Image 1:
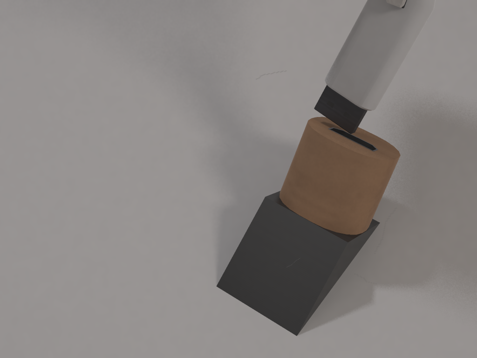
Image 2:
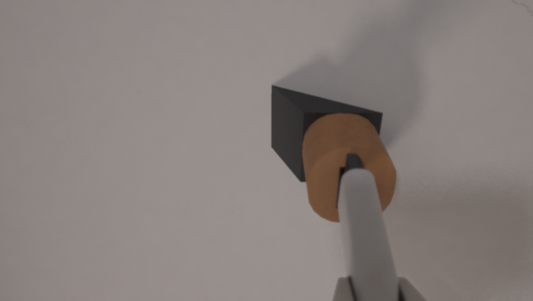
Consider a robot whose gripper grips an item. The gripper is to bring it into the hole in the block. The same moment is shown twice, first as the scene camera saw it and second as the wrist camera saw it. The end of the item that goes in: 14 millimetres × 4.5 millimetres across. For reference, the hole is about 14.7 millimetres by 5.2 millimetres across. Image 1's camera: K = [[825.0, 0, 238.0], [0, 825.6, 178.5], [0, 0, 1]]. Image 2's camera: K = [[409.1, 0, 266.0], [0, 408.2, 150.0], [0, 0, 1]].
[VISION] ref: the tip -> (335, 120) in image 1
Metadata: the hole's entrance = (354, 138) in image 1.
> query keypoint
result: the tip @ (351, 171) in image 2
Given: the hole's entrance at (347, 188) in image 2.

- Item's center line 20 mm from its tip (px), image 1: (367, 63)
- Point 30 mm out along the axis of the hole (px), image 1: (393, 44)
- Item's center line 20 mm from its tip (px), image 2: (360, 220)
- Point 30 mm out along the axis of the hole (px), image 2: (367, 255)
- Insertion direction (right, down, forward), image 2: [0.01, -0.48, 0.88]
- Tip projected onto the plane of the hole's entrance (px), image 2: (350, 167)
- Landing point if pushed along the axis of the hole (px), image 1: (332, 127)
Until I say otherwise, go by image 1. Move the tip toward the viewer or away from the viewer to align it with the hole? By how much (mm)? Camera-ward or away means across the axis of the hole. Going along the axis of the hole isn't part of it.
2.5 mm toward
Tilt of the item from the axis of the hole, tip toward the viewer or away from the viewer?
Away
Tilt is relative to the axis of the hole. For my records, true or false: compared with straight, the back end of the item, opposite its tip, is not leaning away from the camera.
True
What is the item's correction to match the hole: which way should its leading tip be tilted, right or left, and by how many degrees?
Right, 7 degrees
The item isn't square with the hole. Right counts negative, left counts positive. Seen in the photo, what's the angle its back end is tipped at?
-7°
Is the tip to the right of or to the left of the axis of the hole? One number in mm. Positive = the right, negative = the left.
-7.3
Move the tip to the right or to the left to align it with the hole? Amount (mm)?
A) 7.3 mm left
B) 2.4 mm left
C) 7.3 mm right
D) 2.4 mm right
C
